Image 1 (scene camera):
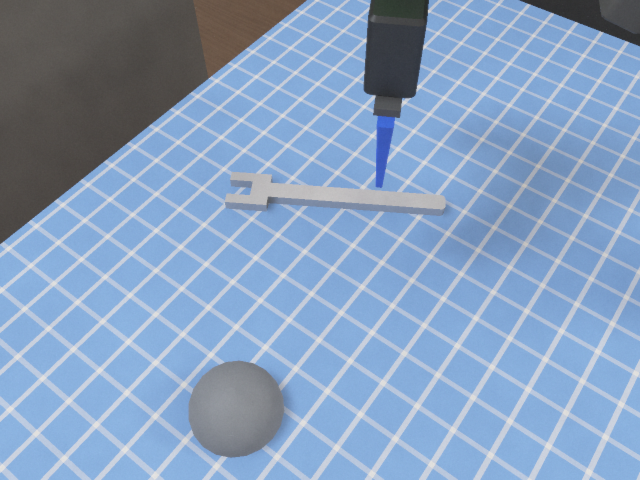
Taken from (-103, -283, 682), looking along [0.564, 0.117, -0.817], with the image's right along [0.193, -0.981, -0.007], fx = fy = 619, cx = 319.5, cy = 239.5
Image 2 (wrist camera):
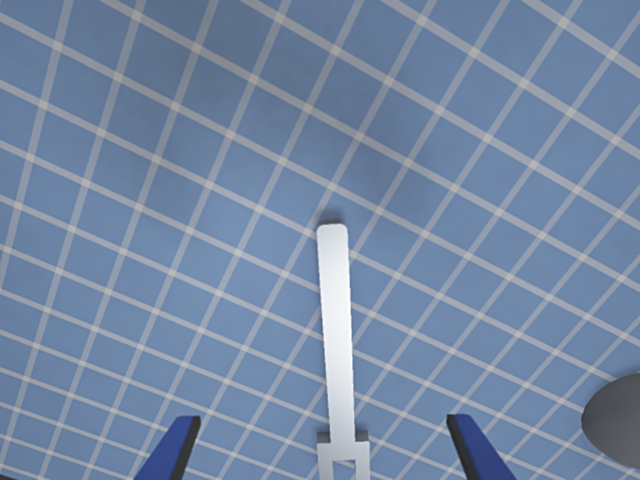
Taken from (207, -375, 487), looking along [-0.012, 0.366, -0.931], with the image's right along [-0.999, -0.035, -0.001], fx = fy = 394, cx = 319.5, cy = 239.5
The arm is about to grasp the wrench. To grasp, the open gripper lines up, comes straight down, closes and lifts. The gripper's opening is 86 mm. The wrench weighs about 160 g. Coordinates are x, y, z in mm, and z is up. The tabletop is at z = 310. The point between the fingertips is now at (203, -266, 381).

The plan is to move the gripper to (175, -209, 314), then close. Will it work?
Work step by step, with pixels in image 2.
Open fingertips: (290, 404) and (443, 403)
Their height above the table: 4 mm
Way in: clear.
The fingers overlap it by 4 mm from their tips.
Width at the pads: 14 mm
Once gripped, the pads press on it about 10° from head-on.
Weight: about 160 g
Center of mass: (339, 377), 19 mm horizontally from the middle of where it's gripped
The pads can hold that.
Answer: Yes.

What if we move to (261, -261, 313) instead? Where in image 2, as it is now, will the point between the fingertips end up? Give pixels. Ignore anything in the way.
(208, 319)

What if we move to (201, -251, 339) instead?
(325, 371)

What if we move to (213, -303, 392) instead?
(291, 352)
